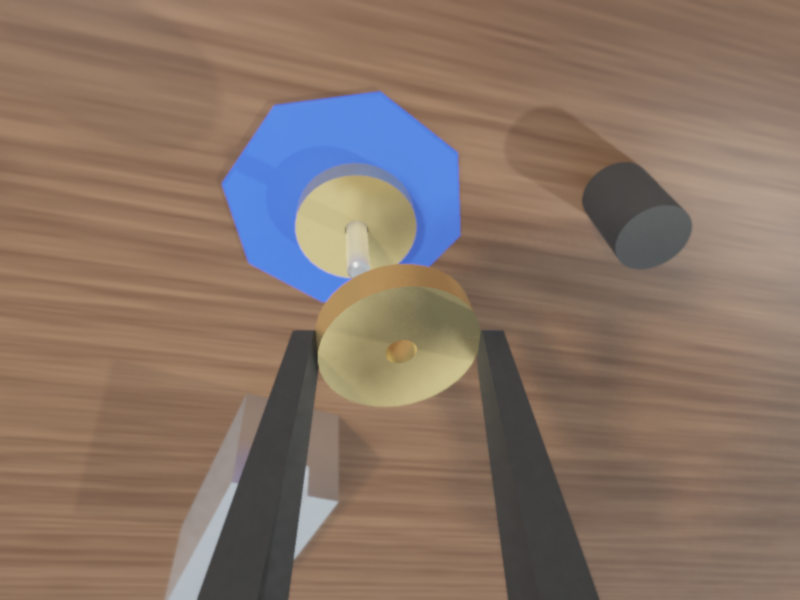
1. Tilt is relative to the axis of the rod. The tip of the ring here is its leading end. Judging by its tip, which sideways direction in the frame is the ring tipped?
Left
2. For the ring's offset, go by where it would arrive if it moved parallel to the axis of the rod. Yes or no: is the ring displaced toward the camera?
Yes
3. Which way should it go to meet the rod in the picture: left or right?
Left
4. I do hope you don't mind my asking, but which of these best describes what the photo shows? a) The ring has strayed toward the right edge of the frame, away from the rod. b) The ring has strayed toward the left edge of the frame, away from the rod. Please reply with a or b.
a
